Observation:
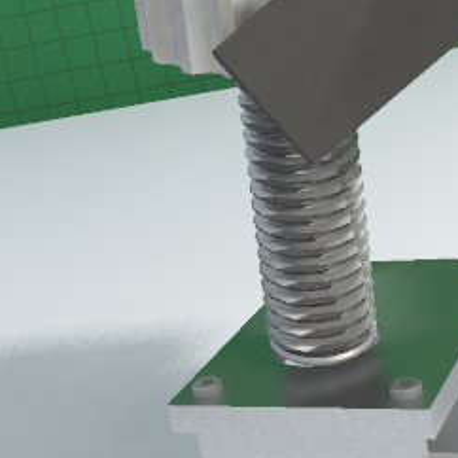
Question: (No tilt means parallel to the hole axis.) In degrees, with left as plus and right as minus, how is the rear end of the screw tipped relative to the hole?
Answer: -5°
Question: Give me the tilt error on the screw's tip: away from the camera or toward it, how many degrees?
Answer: Away from the camera, 10°
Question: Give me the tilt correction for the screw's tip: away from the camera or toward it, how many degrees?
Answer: Toward the camera, 10°
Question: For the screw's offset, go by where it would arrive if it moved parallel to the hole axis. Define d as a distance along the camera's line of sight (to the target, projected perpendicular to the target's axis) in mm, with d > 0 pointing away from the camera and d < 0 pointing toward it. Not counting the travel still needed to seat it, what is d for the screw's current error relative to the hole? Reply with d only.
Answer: -4.8
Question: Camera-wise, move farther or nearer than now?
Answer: Farther
